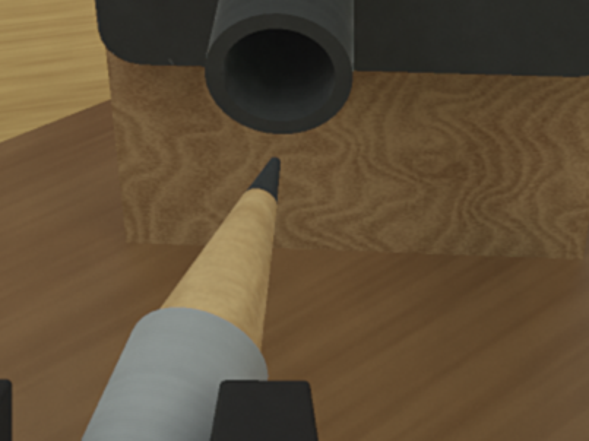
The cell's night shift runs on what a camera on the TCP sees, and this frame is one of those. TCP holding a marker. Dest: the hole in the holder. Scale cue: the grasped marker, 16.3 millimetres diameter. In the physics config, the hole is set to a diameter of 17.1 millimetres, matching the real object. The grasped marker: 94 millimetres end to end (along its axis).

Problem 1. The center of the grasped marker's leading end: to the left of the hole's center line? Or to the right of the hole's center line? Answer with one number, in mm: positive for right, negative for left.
+1
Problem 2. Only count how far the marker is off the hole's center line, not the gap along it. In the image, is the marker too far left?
No
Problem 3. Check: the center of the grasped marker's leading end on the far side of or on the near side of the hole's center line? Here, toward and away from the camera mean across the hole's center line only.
far side
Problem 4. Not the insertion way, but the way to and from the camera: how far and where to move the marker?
6 mm closer to the camera
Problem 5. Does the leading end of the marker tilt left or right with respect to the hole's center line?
right
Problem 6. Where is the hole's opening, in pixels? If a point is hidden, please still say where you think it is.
[278, 75]
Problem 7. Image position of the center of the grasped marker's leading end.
[275, 161]
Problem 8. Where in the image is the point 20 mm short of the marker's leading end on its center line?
[235, 265]
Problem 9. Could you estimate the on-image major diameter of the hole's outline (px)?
114
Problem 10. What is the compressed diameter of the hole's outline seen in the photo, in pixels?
92
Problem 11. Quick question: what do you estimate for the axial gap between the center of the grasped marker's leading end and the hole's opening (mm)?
12
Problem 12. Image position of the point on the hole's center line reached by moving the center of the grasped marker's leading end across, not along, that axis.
[272, 128]
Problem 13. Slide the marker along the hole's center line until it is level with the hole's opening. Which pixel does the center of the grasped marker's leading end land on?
[281, 107]
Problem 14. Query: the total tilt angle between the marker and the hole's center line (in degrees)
10.4
